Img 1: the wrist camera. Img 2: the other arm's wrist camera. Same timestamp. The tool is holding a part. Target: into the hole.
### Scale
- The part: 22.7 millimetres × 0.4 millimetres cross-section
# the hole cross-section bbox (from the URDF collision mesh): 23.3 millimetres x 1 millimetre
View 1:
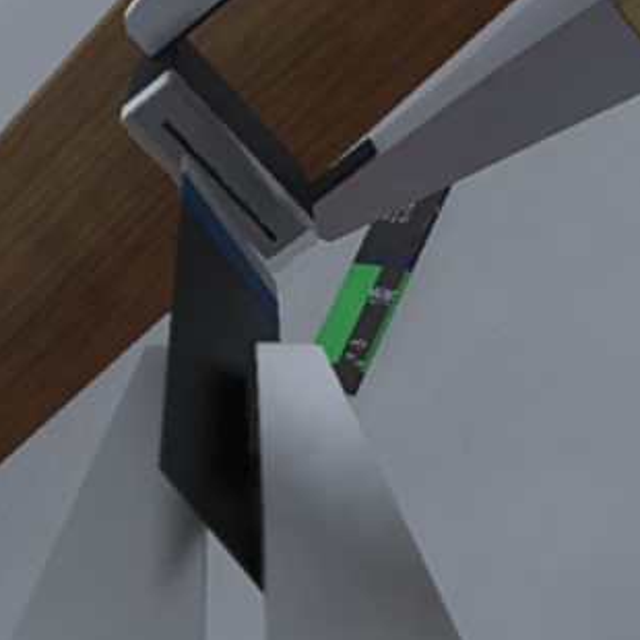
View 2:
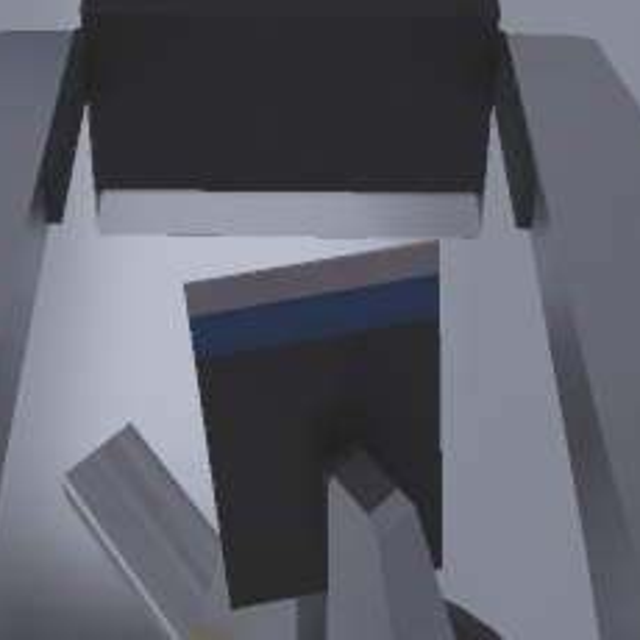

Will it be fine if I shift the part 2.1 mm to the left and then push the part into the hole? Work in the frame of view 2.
Not yet. Swing the part's tail end 3.6 degrees to the left and 3.2 degrees toward the viewer, pivoting on its tip. Roll it 9.0 degrees anticlockwise, as seen from its tail end. Then make that move, and guide it straight in.

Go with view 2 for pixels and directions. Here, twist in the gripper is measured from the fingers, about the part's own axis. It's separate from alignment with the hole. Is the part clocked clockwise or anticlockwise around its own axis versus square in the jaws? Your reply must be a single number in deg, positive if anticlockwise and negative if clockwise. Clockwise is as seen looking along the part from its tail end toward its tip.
31.1
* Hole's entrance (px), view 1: (220, 183)
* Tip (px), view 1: (231, 221)
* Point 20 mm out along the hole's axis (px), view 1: (220, 256)
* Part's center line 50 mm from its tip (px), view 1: (232, 536)
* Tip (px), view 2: (312, 263)
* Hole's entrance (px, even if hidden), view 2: (288, 195)
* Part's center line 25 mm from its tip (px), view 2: (325, 434)
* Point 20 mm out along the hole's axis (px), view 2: (288, 354)
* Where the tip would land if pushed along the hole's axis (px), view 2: (313, 195)
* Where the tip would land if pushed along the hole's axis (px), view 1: (230, 193)

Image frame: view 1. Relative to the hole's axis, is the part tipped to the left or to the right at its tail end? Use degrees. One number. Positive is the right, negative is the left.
-0.1

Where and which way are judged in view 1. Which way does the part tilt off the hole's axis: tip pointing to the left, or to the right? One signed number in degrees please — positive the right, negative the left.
0.1
